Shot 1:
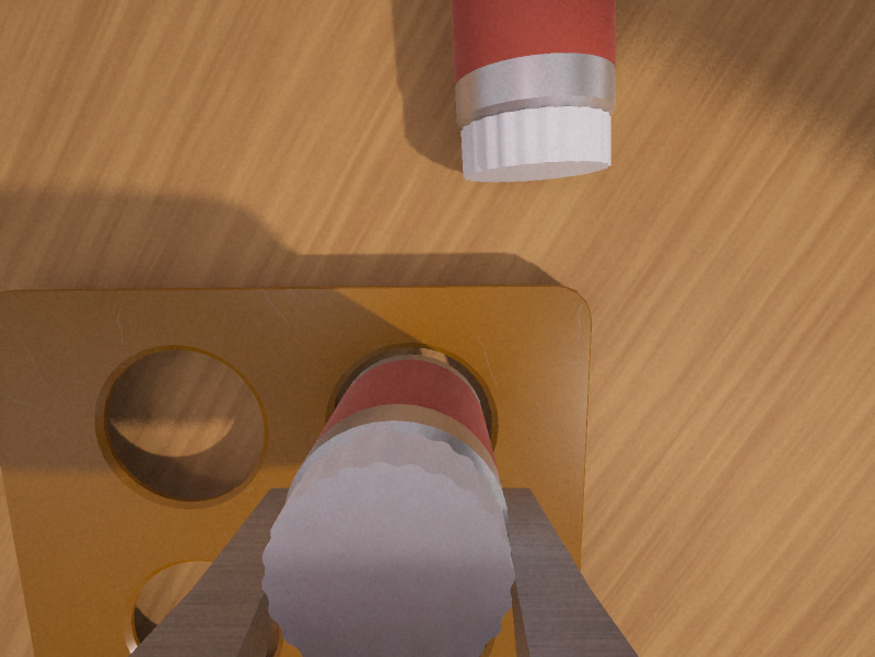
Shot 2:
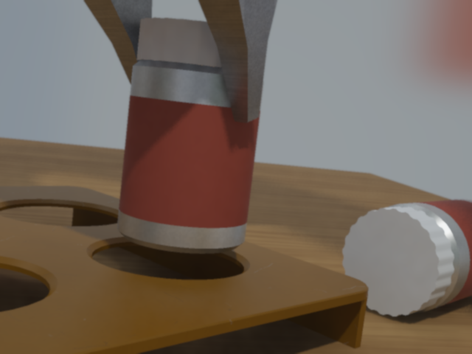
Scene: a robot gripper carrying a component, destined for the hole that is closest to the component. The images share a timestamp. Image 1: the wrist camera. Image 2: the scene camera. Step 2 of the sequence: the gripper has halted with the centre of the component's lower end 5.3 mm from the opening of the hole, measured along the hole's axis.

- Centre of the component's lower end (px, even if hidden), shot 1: x=411, y=422
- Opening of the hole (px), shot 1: x=411, y=427
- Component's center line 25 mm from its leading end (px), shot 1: x=405, y=461
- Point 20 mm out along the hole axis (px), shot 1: x=407, y=456
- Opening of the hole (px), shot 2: x=169, y=255
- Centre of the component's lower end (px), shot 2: x=180, y=238
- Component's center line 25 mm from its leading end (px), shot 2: x=189, y=161
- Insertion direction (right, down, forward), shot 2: [-0.12, 0.99, 0.12]
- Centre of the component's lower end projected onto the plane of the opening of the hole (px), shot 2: x=179, y=254
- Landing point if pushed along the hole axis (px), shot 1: x=412, y=415

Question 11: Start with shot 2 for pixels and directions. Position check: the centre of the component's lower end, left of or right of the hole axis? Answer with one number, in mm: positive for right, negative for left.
3.0

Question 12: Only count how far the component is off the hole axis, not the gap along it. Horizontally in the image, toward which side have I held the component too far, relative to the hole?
The right.

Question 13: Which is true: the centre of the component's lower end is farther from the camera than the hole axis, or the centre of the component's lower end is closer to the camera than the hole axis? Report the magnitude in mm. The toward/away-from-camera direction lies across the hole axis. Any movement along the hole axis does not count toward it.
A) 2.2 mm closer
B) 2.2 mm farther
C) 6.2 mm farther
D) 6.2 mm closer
B

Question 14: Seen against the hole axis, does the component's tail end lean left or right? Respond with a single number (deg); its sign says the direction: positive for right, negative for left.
0
